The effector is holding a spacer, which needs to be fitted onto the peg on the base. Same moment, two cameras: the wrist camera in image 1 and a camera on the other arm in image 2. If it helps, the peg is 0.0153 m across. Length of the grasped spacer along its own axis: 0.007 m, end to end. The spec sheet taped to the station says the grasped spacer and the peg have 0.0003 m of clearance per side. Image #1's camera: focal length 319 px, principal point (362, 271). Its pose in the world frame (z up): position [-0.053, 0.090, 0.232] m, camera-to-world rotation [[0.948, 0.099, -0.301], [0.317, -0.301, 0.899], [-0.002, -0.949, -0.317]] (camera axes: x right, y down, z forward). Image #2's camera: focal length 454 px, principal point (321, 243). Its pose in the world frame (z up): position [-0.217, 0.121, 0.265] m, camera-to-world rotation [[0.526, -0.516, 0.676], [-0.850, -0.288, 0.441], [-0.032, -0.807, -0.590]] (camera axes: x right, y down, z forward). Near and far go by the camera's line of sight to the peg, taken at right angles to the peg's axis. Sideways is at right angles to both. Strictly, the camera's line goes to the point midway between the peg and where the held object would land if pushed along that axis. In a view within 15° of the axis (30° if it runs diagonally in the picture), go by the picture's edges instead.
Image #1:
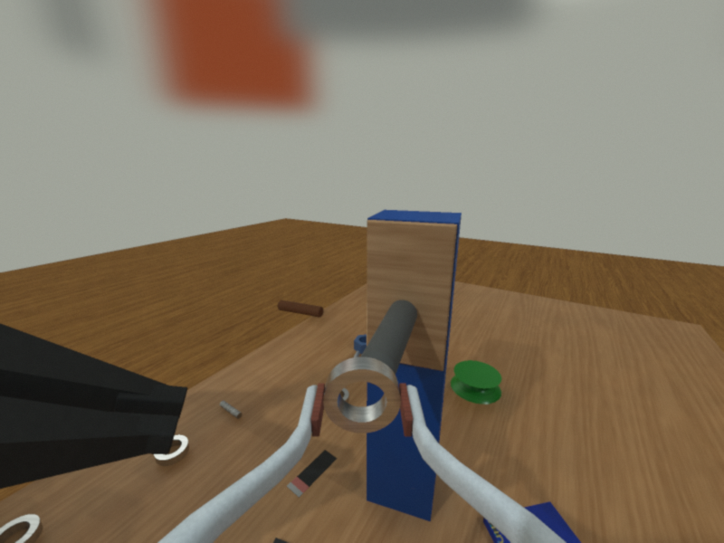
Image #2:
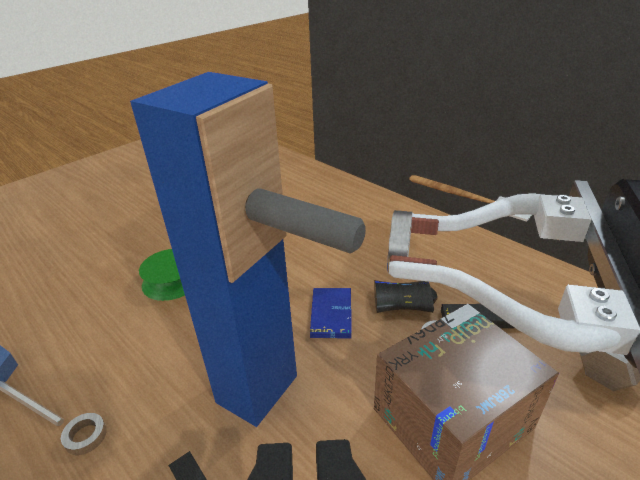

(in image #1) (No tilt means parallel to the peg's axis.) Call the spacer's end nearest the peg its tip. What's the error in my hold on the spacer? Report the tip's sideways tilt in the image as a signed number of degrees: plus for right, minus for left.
-17°

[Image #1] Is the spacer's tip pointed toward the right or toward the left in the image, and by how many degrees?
Toward the left, 17°

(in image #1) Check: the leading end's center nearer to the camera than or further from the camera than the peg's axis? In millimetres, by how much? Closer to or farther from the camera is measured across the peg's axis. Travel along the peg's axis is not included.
3 mm nearer

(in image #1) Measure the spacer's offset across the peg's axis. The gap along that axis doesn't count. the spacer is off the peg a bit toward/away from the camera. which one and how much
toward, 3 mm

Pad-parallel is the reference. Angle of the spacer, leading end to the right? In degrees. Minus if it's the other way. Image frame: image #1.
0

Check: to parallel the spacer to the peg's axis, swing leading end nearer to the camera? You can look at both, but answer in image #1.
Yes

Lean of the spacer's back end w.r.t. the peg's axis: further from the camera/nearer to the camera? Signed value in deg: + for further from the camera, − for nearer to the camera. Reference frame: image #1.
-7
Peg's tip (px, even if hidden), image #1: (374, 371)
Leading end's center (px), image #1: (361, 387)
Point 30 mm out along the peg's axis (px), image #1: (346, 430)
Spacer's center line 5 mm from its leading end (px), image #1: (361, 397)
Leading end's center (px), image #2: (390, 241)
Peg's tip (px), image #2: (359, 237)
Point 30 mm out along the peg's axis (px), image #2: (429, 259)
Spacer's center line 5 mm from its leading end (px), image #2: (403, 243)
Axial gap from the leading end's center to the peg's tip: 14 mm
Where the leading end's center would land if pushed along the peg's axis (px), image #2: (358, 231)
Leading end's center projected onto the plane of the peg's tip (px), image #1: (373, 364)
